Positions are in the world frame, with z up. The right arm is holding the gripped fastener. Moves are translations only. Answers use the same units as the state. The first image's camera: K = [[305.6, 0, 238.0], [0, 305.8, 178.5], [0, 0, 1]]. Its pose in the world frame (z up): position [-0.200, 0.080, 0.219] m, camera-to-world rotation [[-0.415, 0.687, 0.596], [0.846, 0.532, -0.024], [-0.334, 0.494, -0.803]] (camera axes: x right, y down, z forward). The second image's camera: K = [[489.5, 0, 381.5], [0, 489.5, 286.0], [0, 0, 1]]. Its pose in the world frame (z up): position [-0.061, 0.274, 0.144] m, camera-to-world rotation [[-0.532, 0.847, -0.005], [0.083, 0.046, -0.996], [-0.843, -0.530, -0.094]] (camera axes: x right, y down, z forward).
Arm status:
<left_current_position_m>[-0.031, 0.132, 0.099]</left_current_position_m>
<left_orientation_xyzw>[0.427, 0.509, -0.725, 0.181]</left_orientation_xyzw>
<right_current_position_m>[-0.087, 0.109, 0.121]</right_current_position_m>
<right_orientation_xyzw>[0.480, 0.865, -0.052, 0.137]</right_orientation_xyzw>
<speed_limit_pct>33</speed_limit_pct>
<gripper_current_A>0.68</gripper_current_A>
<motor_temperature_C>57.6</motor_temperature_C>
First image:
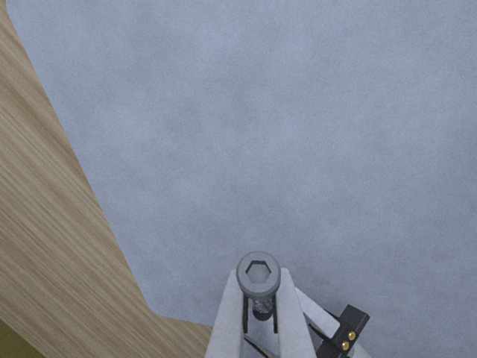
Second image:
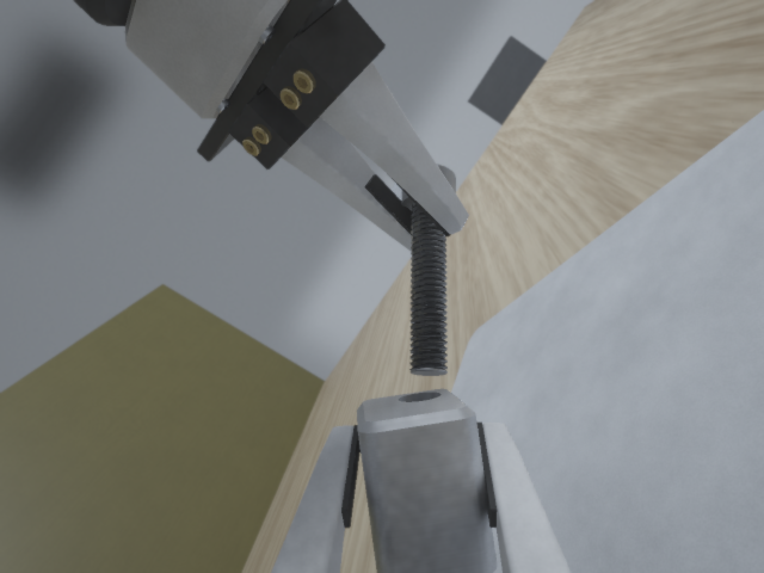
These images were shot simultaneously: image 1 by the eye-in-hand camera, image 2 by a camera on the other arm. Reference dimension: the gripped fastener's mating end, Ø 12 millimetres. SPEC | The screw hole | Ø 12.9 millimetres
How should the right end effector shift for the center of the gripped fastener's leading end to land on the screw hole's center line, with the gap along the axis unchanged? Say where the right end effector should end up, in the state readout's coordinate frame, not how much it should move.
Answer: [-0.085, 0.111, 0.124]
